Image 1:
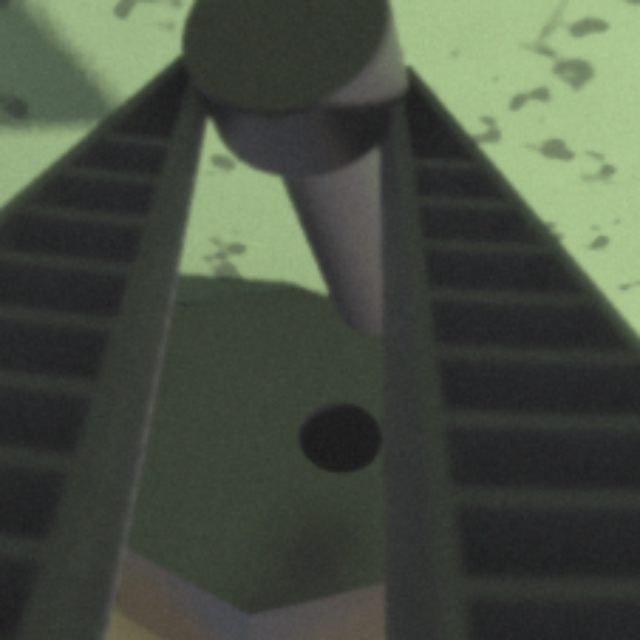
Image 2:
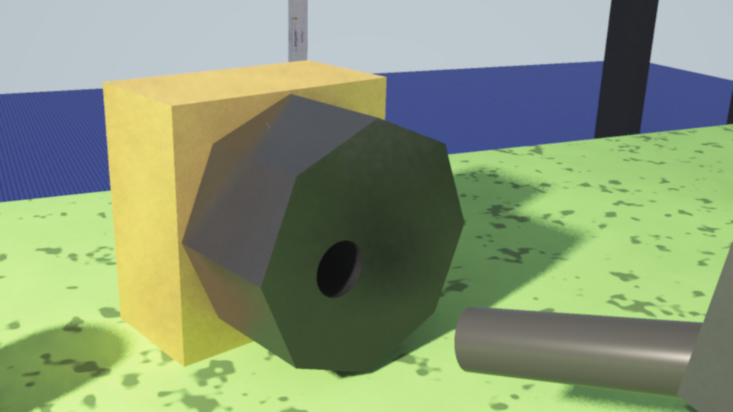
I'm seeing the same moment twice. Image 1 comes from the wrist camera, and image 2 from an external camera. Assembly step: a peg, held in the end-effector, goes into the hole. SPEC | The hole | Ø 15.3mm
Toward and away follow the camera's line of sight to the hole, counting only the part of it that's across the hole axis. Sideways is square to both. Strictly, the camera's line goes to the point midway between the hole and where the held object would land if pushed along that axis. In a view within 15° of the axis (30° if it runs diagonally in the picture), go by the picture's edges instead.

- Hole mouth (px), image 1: [340, 437]
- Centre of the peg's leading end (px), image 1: [376, 292]
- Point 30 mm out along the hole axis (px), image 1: [356, 346]
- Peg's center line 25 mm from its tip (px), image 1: [351, 219]
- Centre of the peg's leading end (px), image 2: [470, 339]
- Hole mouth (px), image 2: [340, 269]
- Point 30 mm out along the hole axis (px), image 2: [426, 311]
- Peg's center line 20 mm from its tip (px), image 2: [559, 347]
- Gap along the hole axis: 44.7 mm
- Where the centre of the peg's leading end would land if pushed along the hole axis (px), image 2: [334, 272]
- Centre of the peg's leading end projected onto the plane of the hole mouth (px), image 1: [349, 436]
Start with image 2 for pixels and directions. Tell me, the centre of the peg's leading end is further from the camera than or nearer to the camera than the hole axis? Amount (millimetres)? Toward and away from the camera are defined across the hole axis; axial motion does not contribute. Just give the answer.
1.2 mm nearer
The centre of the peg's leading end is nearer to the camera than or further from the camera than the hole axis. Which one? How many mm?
1.2 mm nearer
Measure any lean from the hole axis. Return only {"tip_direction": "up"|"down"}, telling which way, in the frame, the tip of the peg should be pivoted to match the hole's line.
{"tip_direction": "up"}
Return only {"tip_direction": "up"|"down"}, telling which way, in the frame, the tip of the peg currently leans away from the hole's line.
{"tip_direction": "down"}
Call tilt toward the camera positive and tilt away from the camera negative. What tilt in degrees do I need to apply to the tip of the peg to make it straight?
-4°
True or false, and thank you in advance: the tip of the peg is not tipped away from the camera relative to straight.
True
